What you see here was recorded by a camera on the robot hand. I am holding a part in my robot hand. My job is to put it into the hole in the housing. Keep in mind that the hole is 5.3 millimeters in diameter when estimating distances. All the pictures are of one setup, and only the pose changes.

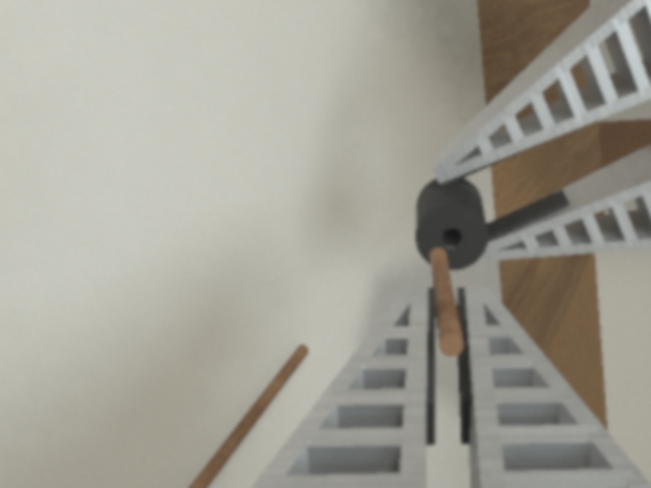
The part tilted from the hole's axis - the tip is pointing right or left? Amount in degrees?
2° left

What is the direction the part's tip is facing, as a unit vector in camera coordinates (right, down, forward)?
[-0.10, -0.13, 0.99]

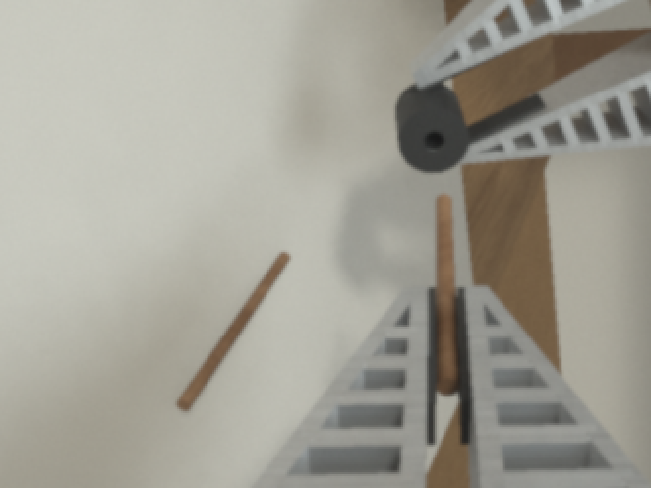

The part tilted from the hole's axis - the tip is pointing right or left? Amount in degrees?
5° right

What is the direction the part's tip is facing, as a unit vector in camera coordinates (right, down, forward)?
[-0.06, -0.46, 0.89]
